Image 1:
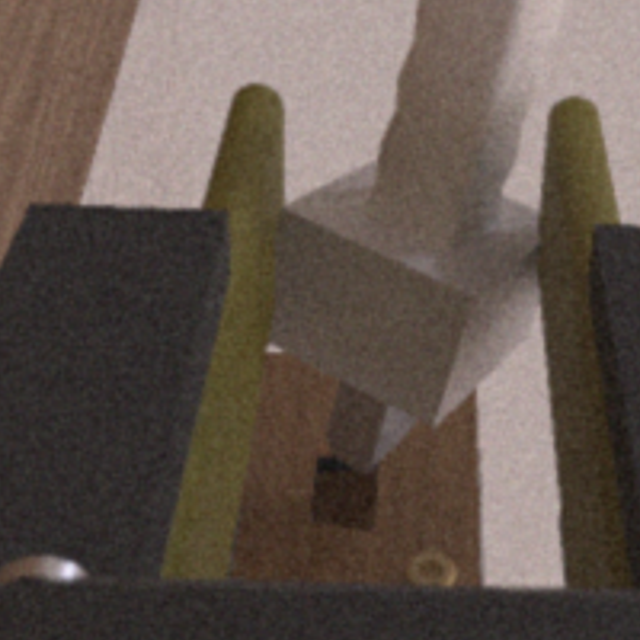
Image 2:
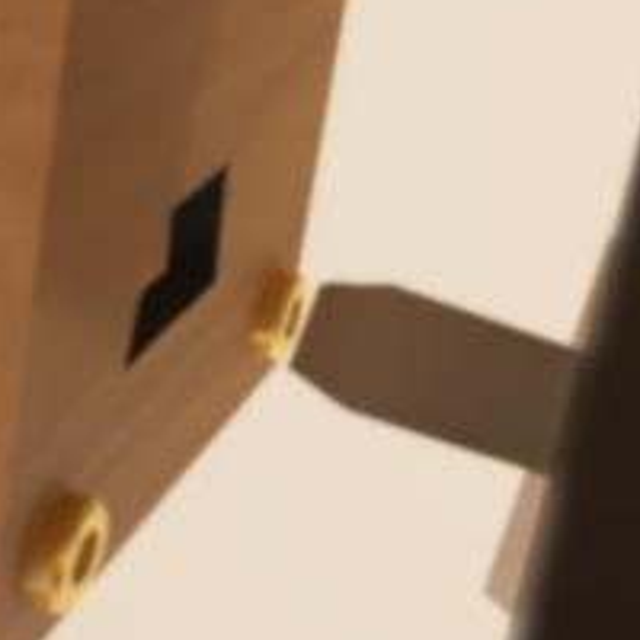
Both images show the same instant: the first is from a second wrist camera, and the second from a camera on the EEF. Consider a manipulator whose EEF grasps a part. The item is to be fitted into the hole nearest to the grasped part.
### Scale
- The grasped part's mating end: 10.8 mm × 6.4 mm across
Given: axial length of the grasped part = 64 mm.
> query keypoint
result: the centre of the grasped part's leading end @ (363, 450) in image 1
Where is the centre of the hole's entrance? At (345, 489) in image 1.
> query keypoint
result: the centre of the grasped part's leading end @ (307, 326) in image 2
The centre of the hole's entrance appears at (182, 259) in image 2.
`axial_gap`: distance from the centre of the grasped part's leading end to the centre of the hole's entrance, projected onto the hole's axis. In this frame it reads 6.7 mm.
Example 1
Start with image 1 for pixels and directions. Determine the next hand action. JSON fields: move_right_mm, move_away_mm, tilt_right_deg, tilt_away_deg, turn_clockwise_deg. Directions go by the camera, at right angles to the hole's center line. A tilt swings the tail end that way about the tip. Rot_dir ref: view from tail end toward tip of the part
{"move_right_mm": -1.8, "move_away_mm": 0.1, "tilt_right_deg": -11, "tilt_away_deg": -12, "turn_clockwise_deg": -28}
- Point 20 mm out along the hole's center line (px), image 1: (351, 361)
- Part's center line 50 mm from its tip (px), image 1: (484, 35)
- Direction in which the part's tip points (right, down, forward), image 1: [-0.27, 0.89, 0.36]
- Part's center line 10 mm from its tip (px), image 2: (497, 391)
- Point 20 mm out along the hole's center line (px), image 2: (575, 363)
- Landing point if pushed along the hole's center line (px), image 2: (176, 291)
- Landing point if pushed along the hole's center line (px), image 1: (360, 491)
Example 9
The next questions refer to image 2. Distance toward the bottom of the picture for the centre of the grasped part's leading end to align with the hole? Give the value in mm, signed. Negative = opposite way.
-1.6
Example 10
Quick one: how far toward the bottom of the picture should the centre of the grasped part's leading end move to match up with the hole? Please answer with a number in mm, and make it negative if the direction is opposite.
-1.6
